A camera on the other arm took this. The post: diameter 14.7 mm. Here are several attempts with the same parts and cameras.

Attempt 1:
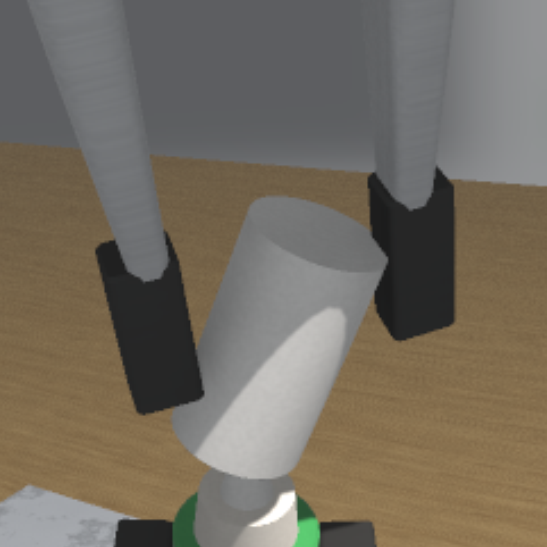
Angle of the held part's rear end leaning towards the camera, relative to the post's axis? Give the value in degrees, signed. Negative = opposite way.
-8
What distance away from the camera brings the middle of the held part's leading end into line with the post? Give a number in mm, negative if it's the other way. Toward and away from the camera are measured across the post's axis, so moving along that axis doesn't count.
-0.5
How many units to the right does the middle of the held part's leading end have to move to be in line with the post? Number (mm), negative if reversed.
1.6
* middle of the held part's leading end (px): (235, 436)
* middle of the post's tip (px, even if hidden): (247, 464)
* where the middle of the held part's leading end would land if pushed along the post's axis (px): (235, 461)

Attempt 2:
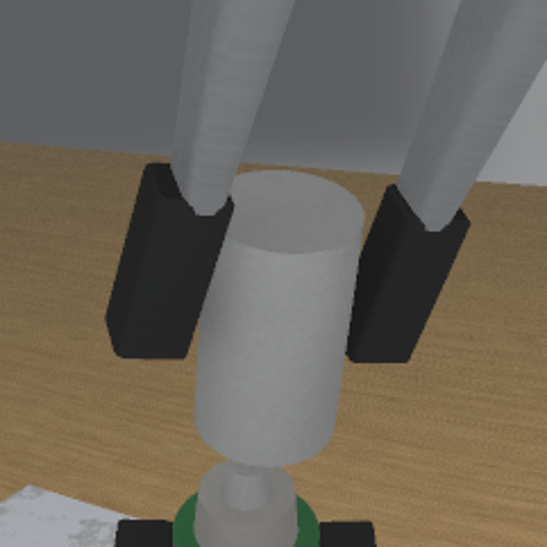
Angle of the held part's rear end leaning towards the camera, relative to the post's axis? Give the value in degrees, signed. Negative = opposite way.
-1
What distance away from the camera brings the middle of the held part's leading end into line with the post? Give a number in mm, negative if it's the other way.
1.8
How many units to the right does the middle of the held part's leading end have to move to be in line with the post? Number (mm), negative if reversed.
-2.0
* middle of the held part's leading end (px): (264, 419)
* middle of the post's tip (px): (247, 464)
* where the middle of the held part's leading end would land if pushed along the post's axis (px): (262, 474)

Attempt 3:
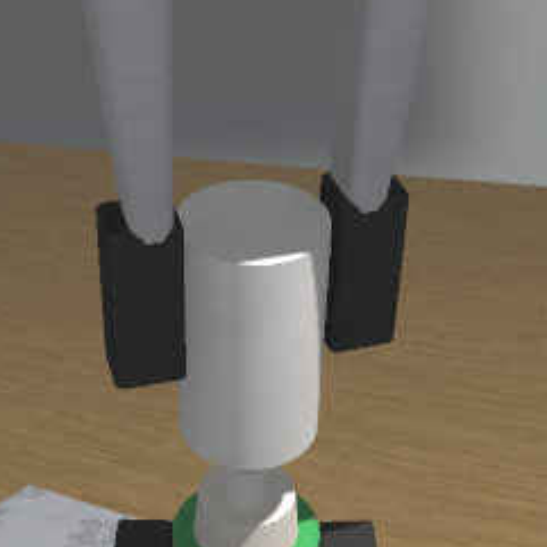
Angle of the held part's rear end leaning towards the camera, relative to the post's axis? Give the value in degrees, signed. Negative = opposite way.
0
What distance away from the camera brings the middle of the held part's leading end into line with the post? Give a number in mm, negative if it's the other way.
0.0
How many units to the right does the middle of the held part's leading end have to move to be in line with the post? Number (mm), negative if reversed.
0.0
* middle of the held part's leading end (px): (248, 423)
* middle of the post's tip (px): (247, 464)
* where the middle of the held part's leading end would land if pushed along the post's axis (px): (247, 464)

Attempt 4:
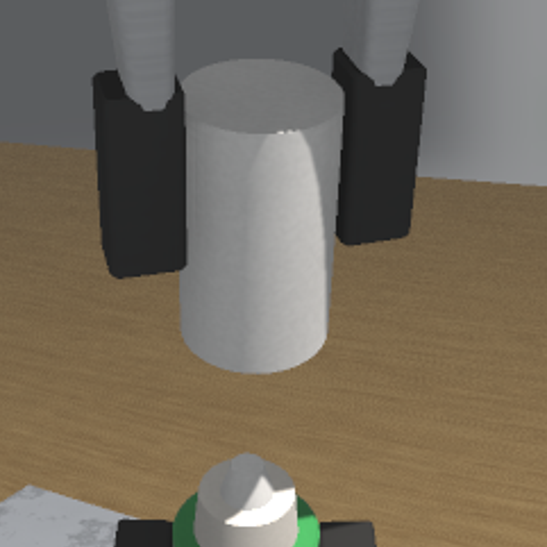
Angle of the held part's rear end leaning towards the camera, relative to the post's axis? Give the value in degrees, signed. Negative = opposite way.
0
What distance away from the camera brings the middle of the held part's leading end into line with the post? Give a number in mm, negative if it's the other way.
0.0
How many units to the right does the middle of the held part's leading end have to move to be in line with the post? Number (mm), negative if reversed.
-0.4
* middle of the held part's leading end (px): (254, 327)
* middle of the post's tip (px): (247, 464)
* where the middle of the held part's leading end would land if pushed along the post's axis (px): (250, 464)

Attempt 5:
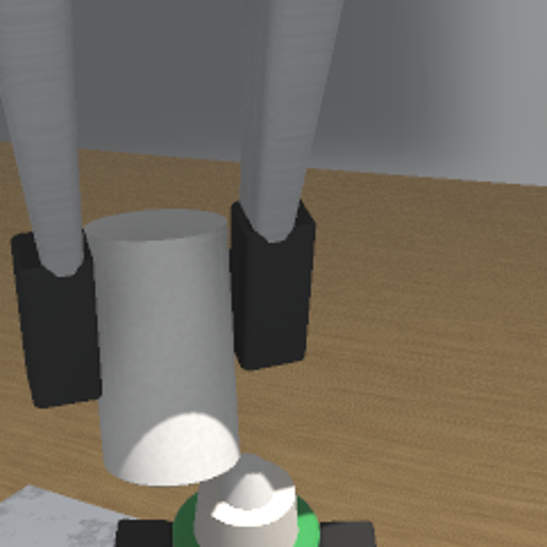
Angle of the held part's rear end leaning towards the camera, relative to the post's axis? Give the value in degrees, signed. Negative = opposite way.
-20
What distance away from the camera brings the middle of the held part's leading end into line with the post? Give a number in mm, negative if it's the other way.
2.1
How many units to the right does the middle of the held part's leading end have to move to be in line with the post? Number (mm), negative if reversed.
10.0
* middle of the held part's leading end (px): (171, 458)
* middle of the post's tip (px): (247, 464)
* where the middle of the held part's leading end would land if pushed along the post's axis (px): (172, 476)

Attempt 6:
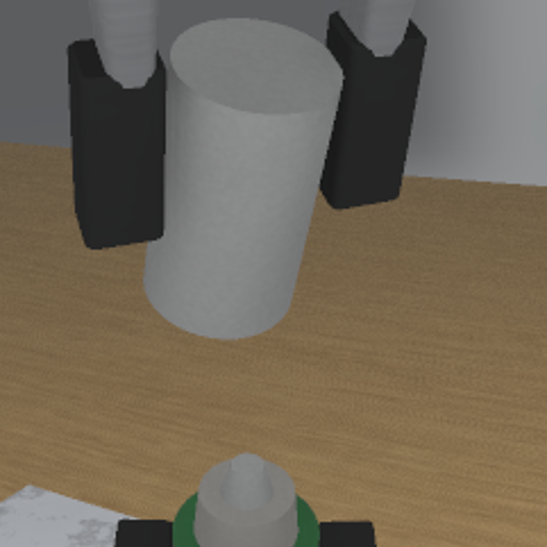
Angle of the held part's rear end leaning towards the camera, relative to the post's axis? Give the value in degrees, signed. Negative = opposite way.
8
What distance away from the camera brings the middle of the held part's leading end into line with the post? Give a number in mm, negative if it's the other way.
-0.8
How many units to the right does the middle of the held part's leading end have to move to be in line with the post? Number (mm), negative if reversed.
4.0
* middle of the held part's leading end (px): (217, 286)
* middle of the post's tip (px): (247, 464)
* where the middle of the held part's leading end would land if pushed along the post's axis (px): (217, 459)

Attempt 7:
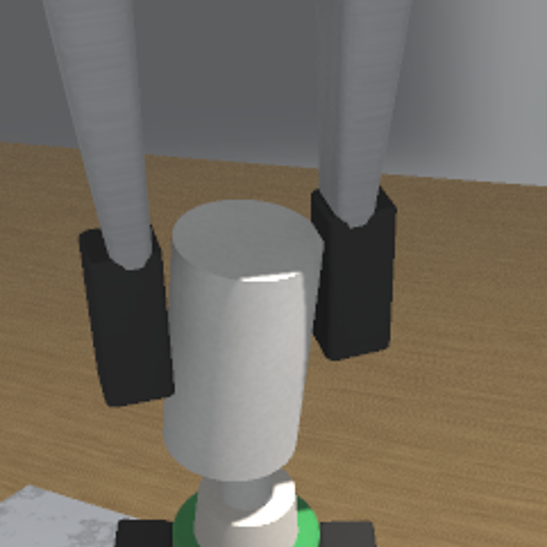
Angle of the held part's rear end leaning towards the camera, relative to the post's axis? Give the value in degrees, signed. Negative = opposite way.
-1
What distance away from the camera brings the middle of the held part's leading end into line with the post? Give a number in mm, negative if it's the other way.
-1.7
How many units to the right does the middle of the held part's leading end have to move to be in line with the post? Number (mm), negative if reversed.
2.4
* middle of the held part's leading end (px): (229, 436)
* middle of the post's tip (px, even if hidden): (247, 464)
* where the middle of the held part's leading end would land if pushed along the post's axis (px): (229, 455)

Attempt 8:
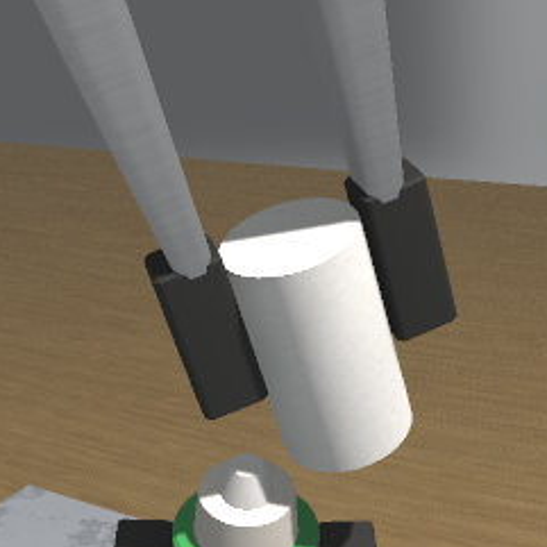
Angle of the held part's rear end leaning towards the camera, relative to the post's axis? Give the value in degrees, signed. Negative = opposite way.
-3
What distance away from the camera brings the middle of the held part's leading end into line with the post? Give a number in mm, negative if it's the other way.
-5.3
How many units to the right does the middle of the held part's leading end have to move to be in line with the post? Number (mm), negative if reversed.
-13.2
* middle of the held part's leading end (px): (348, 429)
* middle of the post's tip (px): (247, 464)
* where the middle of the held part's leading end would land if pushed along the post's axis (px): (346, 443)
